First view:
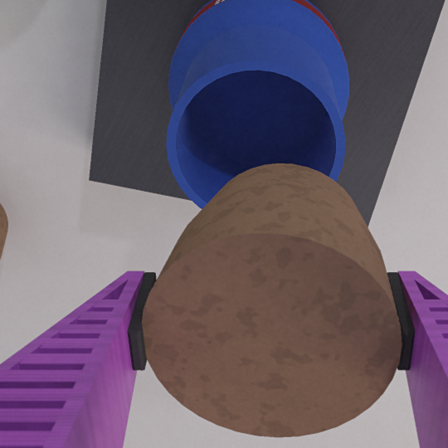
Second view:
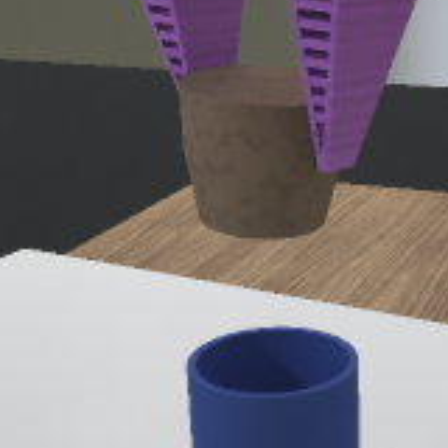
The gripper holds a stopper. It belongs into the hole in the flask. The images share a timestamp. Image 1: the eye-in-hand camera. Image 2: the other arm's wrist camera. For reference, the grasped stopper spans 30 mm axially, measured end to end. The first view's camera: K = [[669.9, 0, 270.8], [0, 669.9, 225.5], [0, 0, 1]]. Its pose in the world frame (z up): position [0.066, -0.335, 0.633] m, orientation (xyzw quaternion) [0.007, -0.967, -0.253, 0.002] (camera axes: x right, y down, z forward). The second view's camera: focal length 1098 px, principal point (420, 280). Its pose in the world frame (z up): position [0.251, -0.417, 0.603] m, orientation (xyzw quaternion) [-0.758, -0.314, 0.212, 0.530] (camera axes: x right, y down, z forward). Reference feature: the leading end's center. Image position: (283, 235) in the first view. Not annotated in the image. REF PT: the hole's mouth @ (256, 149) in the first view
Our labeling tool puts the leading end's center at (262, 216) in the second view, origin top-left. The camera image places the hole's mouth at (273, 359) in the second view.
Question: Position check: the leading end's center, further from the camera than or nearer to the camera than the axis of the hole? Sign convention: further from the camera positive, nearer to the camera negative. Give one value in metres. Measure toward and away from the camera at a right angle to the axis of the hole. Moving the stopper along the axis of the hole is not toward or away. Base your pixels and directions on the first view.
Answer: 0.0029
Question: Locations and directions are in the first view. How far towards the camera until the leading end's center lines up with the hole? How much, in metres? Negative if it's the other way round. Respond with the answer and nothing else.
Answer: 0.0029
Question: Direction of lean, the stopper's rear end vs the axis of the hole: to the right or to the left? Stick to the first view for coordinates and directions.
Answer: left
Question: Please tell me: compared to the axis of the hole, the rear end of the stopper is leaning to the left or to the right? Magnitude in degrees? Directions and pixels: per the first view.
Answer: 5 degrees left
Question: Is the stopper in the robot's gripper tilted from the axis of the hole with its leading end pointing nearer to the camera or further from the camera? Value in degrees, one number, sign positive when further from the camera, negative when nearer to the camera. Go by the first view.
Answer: -1
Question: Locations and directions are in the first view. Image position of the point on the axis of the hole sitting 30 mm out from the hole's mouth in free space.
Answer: (252, 215)
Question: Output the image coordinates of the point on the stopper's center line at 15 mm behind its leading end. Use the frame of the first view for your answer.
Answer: (277, 284)
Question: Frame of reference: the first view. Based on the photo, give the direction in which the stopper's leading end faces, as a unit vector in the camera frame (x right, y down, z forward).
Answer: [0.08, -0.50, 0.86]
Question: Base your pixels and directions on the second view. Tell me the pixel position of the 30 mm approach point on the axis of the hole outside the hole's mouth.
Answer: (268, 233)
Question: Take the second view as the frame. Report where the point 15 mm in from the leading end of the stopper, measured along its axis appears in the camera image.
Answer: (264, 151)
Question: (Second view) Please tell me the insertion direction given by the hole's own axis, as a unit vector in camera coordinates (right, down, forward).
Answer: [-0.01, 0.94, 0.35]
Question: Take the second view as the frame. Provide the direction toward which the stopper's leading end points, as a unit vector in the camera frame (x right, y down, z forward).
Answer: [-0.08, 0.92, 0.39]
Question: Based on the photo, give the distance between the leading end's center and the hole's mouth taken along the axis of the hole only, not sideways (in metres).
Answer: 0.0319
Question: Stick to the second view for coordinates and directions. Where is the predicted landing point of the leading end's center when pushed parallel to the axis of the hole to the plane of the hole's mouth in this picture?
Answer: (268, 349)
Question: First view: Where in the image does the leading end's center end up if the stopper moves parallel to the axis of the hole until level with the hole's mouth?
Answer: (281, 161)
